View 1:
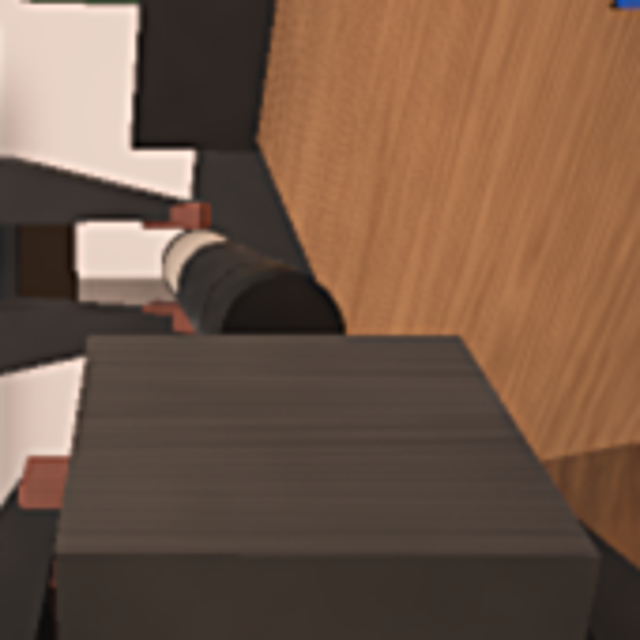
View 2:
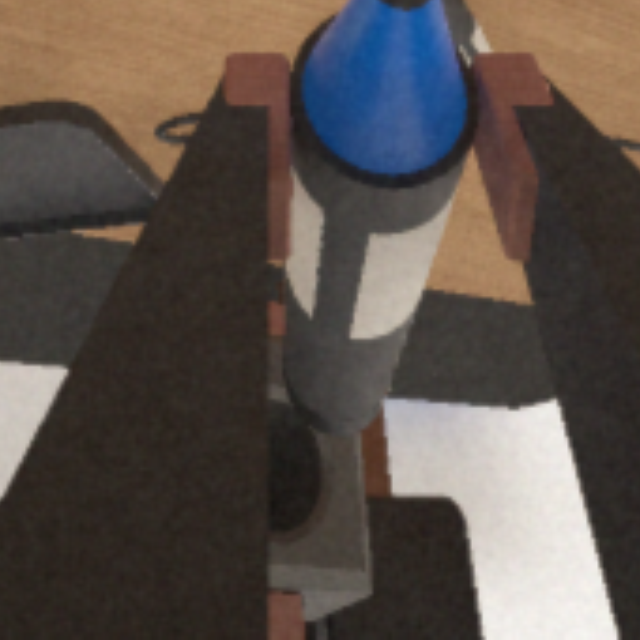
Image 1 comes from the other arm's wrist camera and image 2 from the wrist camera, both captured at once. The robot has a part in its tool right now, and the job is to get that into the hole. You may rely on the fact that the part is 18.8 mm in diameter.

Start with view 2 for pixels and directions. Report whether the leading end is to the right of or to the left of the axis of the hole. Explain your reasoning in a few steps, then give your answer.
Leading end at [335, 370], hole at [278, 460]
Gap along the axis ≈ 23.8 mm
Pushed straight in, it lands at [285, 411]
Its miss has a component of 7.1 px to the right
Scale that way ≈ 4.92 px/mm
Offset = 7.1 / 4.92 = 1.4 mm
Answer: right
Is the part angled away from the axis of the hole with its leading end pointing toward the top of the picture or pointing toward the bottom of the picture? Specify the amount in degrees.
up, 4°
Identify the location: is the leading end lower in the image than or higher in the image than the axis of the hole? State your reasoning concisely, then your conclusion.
Leading end at [335, 370], hole at [278, 460]
Gap along the axis ≈ 23.8 mm
Pushed straight in, it lands at [285, 411]
Its miss has a component of 49.3 px toward the top of the picture
Scale that way ≈ 6.7 px/mm
Offset = 49.3 / 6.7 = 7.4 mm
Answer: higher
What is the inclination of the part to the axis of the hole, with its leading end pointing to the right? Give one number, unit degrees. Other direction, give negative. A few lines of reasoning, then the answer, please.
Leading end at [335, 370]
50 mm back along its center line: [352, 270]
If it were straight, that would be at [475, 252]
The difference has a component of 116.9 px to the left
At about 6.39 px/mm, that's 116.9 / 6.39 = 18.3 mm
Its rear end leans asin(18.3 / 50) = 21° that way, so its leading end points to the right
Answer: 21
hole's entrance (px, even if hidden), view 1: [243, 472]
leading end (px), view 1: [281, 339]
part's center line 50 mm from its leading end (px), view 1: [226, 291]
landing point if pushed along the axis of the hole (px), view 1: [312, 461]
